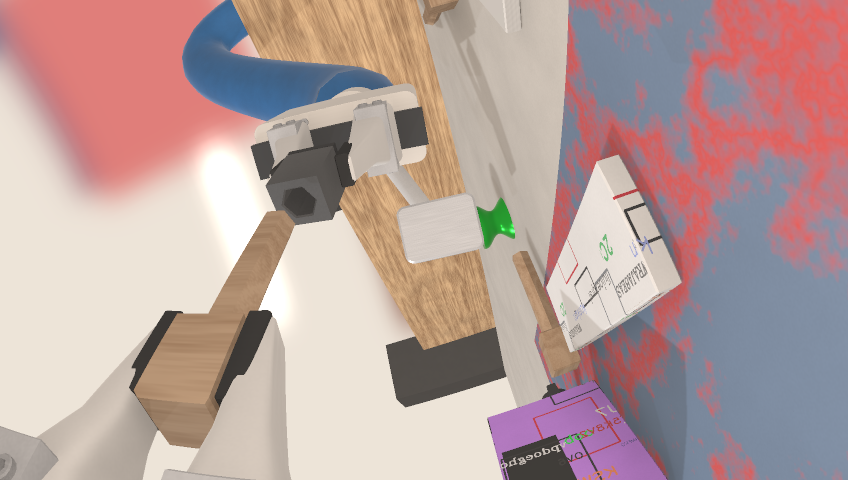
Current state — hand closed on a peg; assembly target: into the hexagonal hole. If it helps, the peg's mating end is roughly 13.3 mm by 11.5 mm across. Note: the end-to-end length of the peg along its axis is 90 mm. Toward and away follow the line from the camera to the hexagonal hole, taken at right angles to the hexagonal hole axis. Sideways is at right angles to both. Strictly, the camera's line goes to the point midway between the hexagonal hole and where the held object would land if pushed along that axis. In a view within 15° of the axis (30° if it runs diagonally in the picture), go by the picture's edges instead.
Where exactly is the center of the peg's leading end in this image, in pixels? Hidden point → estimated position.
(278, 224)

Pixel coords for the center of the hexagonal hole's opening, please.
(298, 202)

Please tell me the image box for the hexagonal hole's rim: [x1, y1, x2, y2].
[283, 188, 314, 216]

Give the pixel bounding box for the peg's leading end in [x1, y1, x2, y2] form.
[262, 210, 294, 238]

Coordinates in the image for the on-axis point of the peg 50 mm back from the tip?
(236, 309)

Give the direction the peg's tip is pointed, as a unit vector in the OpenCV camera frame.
[-0.05, -0.49, 0.87]

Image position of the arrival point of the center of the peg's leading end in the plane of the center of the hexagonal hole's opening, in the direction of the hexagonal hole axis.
(291, 201)

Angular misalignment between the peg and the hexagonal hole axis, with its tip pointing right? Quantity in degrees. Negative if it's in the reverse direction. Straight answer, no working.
0

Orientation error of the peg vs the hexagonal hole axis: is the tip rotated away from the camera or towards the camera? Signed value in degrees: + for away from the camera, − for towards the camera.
9

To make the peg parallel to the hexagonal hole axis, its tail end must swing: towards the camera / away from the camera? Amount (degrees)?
away, 9°

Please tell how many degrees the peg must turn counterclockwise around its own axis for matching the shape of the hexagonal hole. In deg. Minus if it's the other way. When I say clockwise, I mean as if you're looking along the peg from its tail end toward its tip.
9

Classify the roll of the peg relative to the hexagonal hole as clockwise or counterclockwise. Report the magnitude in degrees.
clockwise, 9°
